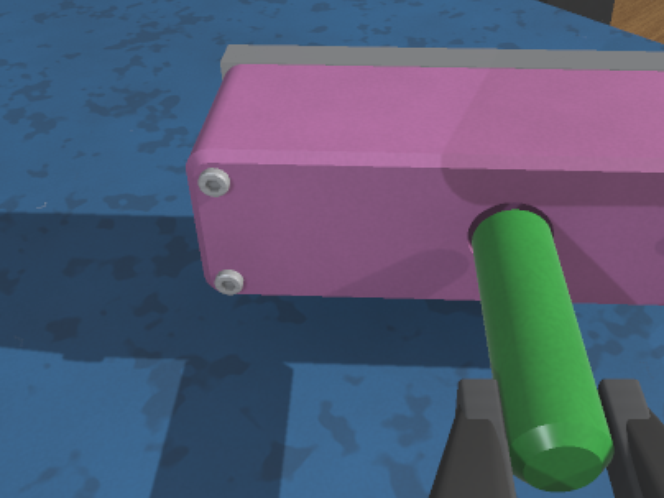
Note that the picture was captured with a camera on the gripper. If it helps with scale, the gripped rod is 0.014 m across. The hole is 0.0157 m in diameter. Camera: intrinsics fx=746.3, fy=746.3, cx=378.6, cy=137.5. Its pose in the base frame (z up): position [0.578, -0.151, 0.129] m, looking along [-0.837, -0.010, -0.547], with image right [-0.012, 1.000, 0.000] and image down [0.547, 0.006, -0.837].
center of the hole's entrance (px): (510, 236)
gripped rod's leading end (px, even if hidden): (509, 233)
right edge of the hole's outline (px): (553, 230)
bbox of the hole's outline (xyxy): [467, 202, 553, 268]
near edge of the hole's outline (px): (504, 203)
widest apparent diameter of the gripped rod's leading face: 56 px
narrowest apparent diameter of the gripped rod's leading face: 42 px
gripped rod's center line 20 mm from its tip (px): (528, 316)
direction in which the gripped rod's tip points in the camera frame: [0.00, -0.55, 0.83]
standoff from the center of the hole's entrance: 1 mm
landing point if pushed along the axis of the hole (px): (509, 228)
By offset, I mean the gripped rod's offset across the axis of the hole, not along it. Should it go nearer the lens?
No
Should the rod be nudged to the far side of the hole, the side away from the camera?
Yes
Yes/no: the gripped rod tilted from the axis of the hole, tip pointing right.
no
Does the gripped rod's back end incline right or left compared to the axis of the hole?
right
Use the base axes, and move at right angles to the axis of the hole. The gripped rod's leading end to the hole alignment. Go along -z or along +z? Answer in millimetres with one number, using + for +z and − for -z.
-2
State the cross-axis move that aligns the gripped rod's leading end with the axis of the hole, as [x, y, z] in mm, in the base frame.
[0.0, 0.4, -1.9]
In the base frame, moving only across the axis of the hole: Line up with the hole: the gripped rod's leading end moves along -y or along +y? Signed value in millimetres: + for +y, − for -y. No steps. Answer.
0
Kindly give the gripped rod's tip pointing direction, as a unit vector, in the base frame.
[-1.00, -0.01, 0.00]
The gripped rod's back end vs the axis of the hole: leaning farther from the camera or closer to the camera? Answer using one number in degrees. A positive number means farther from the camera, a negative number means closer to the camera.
1
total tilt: 2°
